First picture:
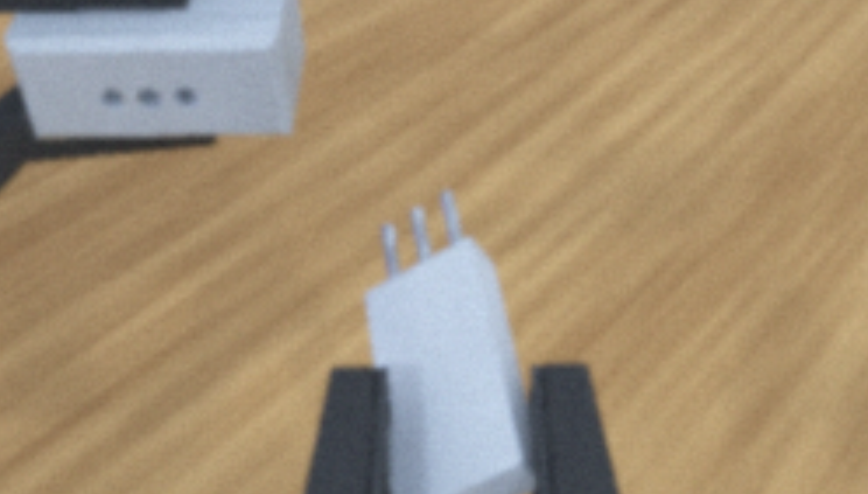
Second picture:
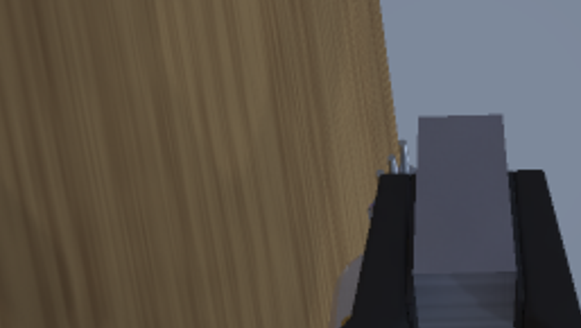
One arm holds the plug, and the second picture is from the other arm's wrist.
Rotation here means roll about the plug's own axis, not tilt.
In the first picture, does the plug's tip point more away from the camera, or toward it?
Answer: away

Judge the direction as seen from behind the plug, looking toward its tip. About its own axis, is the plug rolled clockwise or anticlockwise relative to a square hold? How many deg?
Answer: 29.5° anticlockwise
